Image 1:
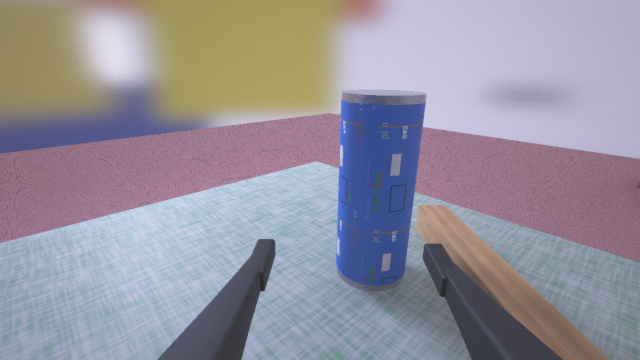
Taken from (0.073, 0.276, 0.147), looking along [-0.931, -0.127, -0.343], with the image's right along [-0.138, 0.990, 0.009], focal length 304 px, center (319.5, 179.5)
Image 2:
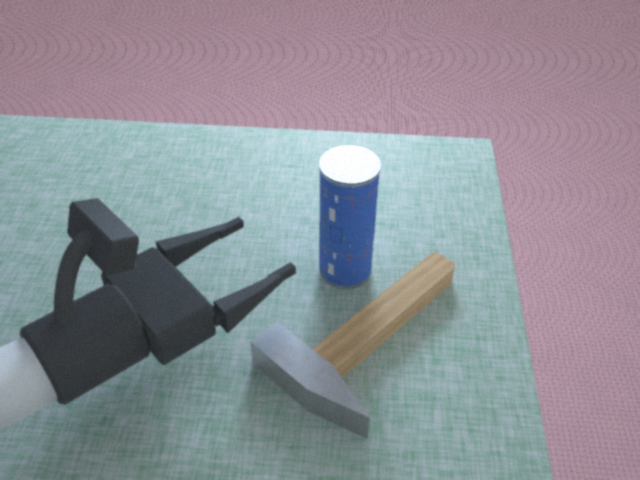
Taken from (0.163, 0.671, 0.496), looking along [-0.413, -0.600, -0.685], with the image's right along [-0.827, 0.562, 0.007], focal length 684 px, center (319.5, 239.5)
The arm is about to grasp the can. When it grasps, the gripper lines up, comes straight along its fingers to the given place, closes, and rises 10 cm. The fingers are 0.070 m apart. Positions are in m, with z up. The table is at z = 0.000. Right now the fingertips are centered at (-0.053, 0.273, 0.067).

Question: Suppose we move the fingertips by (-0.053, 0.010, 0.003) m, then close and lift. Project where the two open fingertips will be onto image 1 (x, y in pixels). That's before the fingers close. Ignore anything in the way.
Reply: (313, 198) and (424, 201)

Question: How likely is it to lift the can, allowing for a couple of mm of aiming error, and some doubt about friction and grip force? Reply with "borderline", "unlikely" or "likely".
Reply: unlikely

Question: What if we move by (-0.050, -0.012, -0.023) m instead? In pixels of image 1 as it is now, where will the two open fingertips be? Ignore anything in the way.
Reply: (280, 234) and (386, 237)
